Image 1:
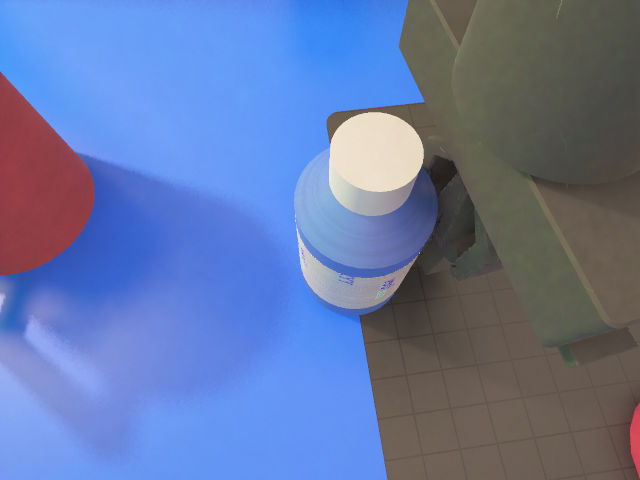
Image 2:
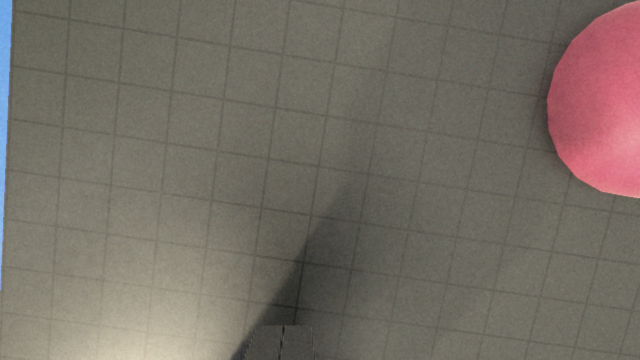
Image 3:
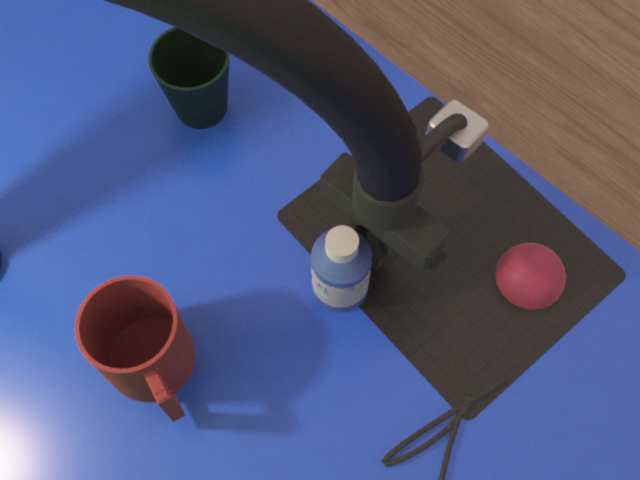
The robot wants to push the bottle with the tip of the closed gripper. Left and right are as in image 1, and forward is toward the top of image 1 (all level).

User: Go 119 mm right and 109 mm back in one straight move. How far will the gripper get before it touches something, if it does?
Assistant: About 107 mm
